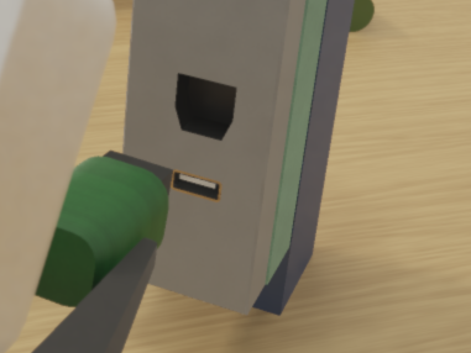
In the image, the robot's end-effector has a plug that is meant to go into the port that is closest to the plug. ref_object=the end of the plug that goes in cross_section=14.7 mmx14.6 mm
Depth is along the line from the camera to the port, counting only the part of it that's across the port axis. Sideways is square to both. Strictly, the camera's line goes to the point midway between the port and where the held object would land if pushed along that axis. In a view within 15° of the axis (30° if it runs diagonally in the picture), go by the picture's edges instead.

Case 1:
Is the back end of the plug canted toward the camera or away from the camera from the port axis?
Toward

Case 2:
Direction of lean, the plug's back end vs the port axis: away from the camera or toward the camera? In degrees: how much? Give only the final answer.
Toward, 6°

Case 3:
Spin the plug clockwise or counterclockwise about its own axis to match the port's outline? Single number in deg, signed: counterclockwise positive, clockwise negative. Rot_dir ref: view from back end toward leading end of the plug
2

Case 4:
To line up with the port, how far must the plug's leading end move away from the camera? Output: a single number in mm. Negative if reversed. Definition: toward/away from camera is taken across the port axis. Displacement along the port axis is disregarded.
-1.8

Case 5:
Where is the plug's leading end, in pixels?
(137, 190)

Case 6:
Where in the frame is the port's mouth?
(204, 108)

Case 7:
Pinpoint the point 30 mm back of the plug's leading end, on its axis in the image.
(73, 246)

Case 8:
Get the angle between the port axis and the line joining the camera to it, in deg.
32°

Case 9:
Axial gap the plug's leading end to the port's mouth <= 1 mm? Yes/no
No

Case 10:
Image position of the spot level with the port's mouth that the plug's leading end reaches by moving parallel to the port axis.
(203, 115)
